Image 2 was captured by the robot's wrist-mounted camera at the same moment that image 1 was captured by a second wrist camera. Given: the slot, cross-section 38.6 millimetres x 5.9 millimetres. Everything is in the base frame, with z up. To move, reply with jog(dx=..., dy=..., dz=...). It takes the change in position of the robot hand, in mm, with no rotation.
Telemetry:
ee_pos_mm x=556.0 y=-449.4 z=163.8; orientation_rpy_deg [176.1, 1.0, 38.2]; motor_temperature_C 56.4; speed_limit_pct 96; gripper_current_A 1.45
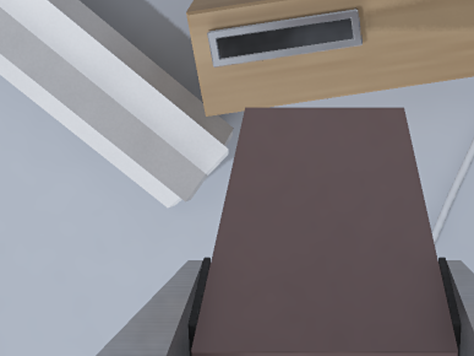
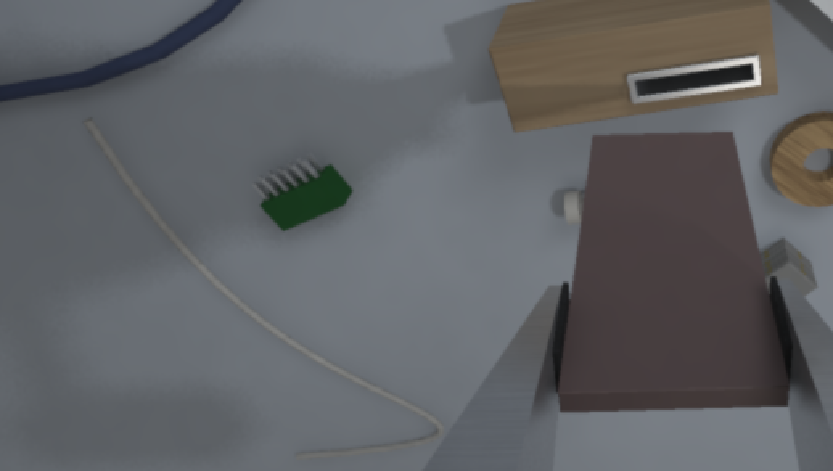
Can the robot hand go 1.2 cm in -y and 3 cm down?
jog(dx=0.0, dy=-12.0, dz=-30.0)
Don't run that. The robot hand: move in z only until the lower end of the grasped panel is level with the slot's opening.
jog(dx=0.0, dy=0.0, dz=-50.5)
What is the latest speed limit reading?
96%
